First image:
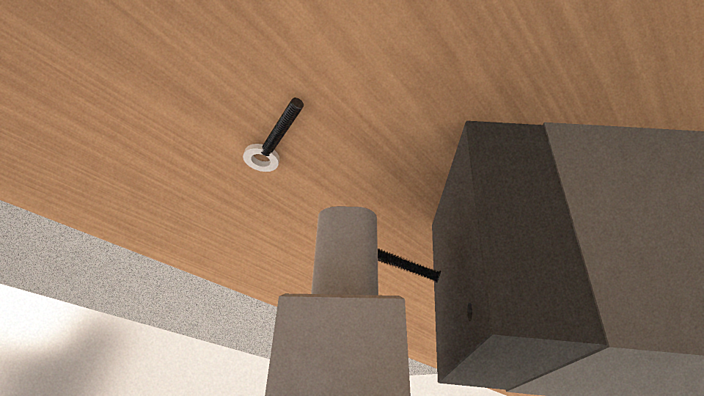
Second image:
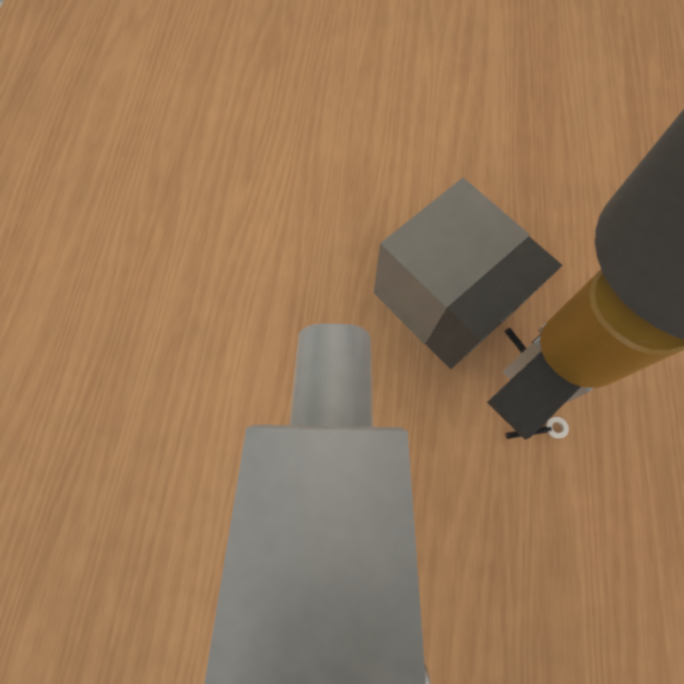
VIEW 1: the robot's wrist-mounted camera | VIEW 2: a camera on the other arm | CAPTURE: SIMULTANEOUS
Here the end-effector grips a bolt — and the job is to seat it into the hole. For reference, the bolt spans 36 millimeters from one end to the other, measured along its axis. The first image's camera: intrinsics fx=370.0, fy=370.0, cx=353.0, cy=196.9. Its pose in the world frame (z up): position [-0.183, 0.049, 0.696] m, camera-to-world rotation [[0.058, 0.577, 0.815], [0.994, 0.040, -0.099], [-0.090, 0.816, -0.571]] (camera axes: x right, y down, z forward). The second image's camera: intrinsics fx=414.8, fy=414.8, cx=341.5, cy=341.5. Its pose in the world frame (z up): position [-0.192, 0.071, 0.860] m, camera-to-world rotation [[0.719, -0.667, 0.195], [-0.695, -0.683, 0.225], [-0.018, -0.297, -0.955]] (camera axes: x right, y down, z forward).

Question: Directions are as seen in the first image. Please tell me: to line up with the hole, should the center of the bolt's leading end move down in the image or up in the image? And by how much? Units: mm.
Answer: Down, 8.0 mm
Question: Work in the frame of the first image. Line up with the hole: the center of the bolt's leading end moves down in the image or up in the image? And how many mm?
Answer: Down, 8.0 mm
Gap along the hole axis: 4.7 mm
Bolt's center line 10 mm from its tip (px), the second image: (518, 344)
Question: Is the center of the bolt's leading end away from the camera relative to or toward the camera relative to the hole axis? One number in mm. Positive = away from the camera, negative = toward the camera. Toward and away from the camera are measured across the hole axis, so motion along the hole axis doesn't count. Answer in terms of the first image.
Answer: 15.1
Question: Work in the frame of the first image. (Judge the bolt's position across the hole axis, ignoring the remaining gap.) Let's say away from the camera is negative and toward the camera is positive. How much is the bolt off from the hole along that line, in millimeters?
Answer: -15.1 mm
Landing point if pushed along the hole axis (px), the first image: (455, 278)
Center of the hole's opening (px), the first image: (469, 311)
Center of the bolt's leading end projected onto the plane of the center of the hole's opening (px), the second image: (500, 323)
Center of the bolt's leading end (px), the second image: (507, 329)
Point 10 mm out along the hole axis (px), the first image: (427, 307)
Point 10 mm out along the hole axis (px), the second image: (509, 342)
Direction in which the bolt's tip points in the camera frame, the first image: [0.92, 0.31, -0.24]
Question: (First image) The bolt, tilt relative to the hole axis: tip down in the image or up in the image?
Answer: Down
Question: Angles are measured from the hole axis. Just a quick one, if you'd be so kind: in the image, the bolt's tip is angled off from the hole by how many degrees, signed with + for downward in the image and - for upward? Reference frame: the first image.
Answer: +16°
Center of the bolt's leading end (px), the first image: (439, 277)
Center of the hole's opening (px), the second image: (494, 328)
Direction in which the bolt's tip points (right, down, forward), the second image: [-0.64, -0.76, -0.07]
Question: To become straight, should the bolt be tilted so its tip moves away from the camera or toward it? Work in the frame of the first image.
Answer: It should be tilted so its tip moves away from the camera.
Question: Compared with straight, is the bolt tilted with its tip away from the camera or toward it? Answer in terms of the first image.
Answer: It's tilted with its tip toward the camera.
